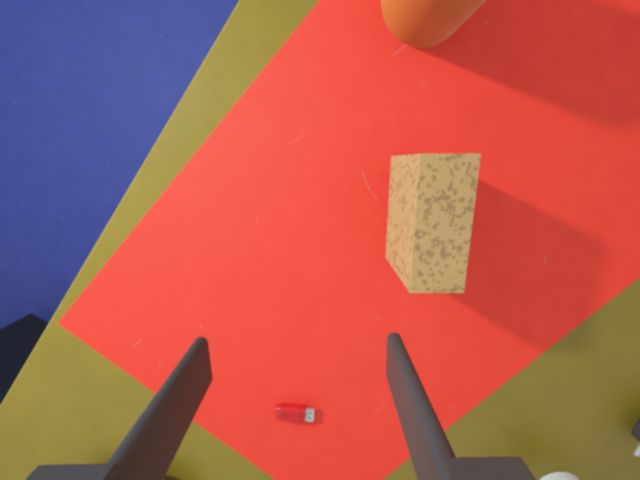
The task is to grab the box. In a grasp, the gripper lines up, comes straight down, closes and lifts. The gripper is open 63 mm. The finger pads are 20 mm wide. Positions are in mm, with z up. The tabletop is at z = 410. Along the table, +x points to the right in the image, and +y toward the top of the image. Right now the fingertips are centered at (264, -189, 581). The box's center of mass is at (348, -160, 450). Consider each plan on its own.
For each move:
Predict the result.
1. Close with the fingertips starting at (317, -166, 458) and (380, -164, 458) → It's held firmly, and lifts cleanly.
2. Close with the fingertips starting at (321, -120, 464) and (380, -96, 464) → It slips out as the fingers close.
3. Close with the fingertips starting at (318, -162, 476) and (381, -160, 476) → It's held firmly, and lifts cleanly.
